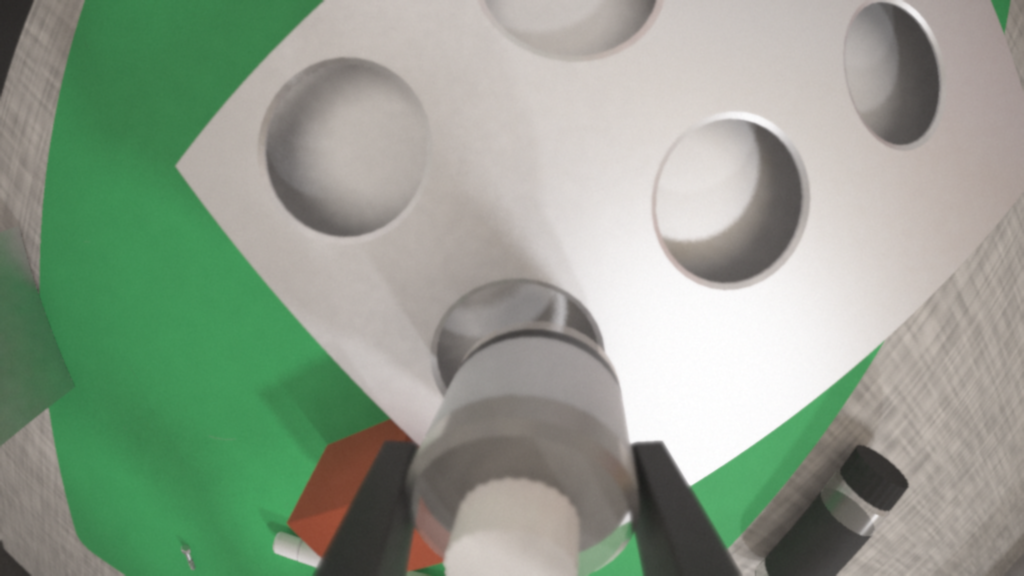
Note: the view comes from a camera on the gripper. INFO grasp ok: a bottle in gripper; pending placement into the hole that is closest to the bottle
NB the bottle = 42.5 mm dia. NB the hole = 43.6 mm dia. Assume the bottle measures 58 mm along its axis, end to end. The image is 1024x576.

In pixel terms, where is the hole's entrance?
(517, 362)

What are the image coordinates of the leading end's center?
(537, 395)

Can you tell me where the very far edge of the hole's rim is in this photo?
(521, 429)

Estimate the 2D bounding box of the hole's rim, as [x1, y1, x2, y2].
[436, 284, 599, 429]

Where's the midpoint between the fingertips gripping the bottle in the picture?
(524, 464)

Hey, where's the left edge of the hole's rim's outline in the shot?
(436, 366)

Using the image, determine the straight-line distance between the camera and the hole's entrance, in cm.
12.8 cm

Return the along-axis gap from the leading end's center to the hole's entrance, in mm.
7.2

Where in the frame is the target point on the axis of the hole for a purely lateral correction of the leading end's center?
(518, 375)

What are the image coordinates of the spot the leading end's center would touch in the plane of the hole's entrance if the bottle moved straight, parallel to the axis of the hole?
(536, 381)

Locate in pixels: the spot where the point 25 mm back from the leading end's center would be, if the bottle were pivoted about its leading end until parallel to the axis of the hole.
(542, 455)

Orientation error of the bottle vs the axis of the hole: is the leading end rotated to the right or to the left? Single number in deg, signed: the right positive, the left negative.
7

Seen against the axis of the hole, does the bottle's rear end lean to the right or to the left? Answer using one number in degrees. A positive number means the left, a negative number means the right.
7

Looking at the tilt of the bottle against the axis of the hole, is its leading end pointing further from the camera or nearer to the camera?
further

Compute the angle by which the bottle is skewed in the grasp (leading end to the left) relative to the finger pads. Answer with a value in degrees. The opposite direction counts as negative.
-7

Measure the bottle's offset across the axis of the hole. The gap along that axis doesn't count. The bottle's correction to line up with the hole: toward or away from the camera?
Toward
